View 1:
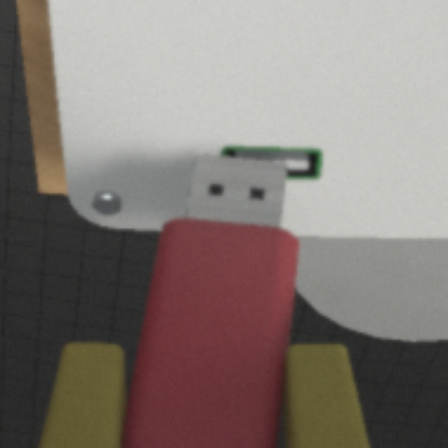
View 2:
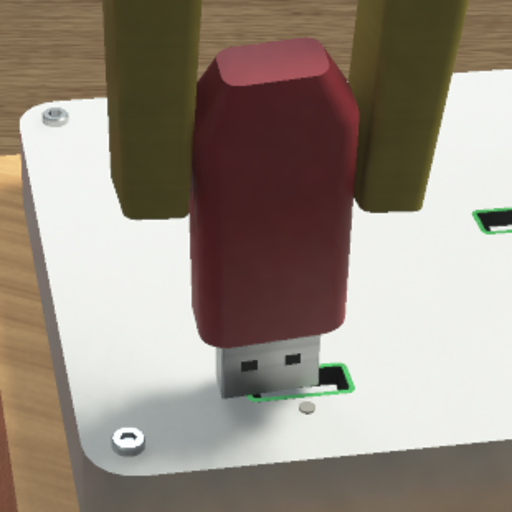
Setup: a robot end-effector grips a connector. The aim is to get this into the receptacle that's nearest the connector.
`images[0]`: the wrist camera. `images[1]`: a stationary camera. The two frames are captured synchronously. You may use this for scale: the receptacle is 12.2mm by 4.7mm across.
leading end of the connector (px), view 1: (241, 167)
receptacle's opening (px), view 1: (271, 163)
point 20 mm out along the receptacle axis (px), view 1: (268, 276)
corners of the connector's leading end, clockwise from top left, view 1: (196, 152), (287, 161), (286, 181), (197, 172)
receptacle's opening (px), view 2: (297, 382)
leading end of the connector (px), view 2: (266, 379)
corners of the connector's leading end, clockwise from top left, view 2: (215, 373), (310, 358), (318, 386), (222, 400)
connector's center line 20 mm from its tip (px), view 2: (268, 265)
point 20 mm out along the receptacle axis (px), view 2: (308, 248)
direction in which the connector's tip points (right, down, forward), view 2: [0.03, 0.64, 0.77]
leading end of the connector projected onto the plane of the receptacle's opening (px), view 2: (266, 385)
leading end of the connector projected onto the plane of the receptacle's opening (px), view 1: (241, 162)
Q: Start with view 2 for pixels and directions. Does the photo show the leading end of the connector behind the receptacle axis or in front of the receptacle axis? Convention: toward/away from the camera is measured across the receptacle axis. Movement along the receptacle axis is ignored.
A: in front
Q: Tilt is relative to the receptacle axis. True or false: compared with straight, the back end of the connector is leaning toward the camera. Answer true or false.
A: true
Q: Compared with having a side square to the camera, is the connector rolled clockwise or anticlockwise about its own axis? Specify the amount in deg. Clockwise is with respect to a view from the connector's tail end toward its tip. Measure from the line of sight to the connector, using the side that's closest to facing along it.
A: 12° anticlockwise
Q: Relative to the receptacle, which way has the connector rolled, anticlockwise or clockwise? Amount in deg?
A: 0°
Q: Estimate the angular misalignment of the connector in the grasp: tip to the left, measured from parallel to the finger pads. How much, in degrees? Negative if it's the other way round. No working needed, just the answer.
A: -8
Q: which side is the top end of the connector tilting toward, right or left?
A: left
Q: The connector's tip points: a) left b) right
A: b
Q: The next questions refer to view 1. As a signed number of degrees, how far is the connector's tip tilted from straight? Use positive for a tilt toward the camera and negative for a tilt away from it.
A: +9°
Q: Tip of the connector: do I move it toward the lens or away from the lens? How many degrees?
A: Away from the lens, 9°
